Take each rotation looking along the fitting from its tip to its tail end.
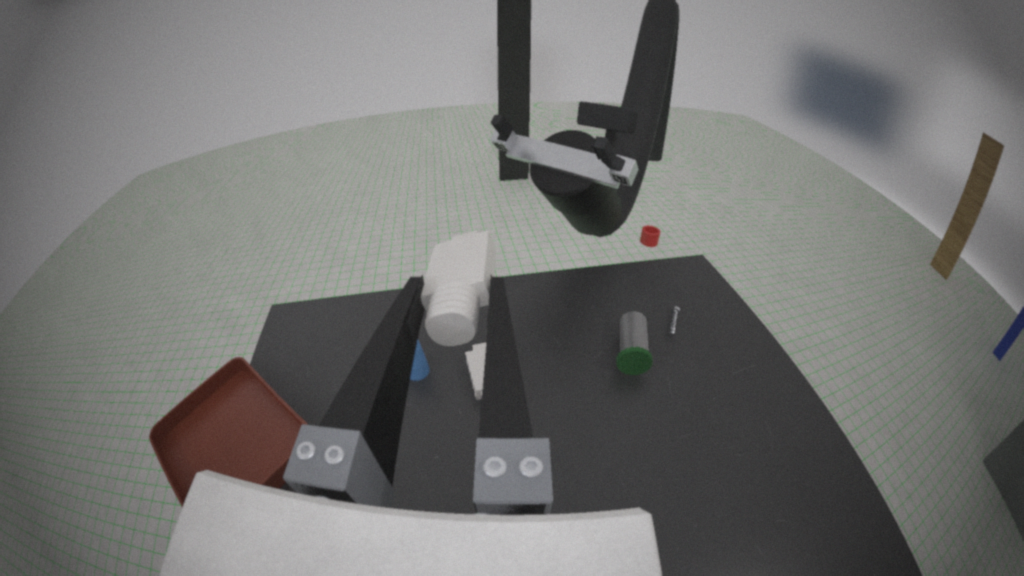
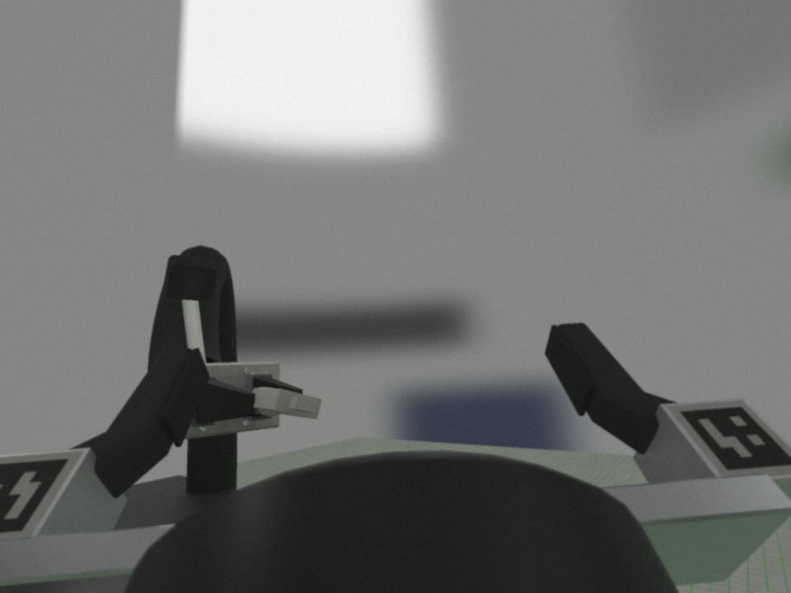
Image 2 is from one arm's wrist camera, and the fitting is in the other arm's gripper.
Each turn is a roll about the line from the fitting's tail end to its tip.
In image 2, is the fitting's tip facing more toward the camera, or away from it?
Toward
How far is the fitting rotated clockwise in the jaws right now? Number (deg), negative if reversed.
+17
